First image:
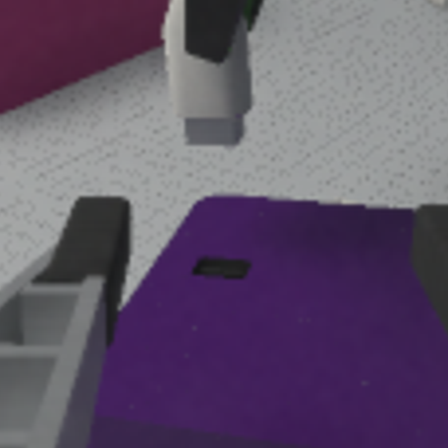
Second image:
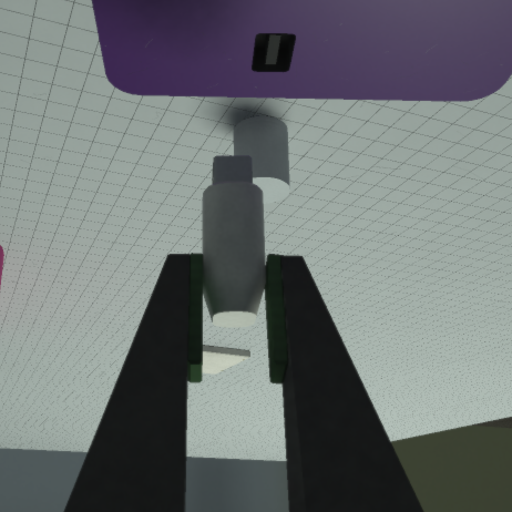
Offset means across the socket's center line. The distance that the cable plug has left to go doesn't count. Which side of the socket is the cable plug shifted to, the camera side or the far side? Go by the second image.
The far side, 2 mm.

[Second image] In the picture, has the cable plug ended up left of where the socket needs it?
Yes

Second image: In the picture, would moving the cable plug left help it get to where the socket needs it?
No

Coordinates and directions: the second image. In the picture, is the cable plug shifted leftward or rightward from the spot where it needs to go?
It's shifted leftward.

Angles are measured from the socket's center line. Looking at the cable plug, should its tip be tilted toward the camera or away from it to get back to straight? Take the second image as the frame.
away

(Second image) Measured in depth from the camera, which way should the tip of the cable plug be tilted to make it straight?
Away from the camera

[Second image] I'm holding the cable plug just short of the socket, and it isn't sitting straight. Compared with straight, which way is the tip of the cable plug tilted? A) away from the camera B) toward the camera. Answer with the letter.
B
